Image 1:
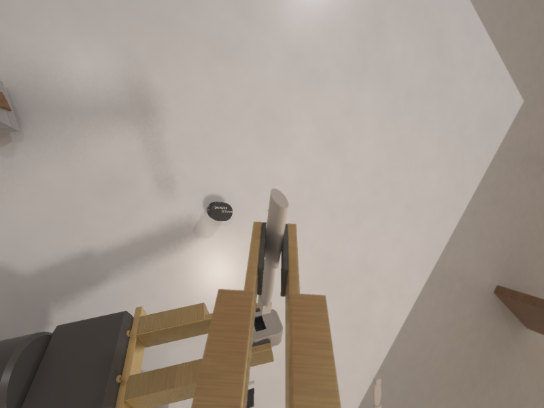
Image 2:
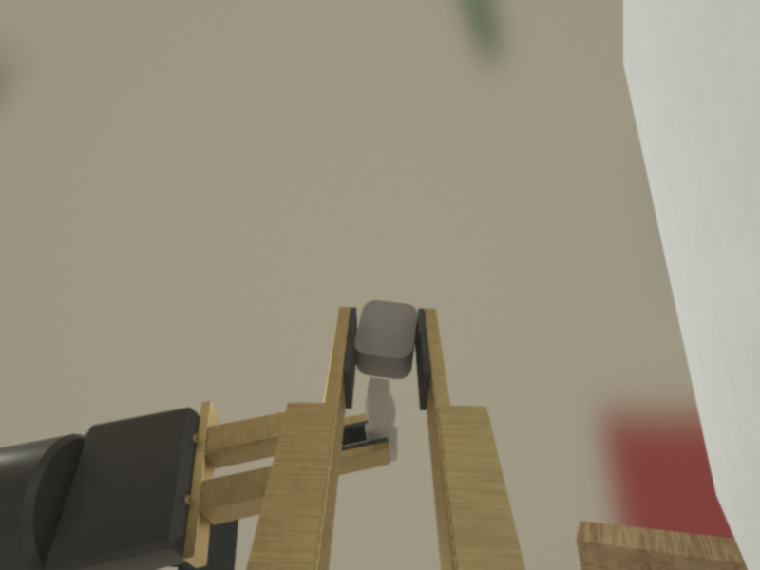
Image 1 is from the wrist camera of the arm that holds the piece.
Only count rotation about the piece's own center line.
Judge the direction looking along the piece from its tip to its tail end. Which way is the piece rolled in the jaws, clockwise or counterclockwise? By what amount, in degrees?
Clockwise, 21 deg
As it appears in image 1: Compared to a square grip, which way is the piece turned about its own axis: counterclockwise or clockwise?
Counterclockwise
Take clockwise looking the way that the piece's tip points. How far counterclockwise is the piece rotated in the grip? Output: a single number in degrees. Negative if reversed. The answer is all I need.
+21
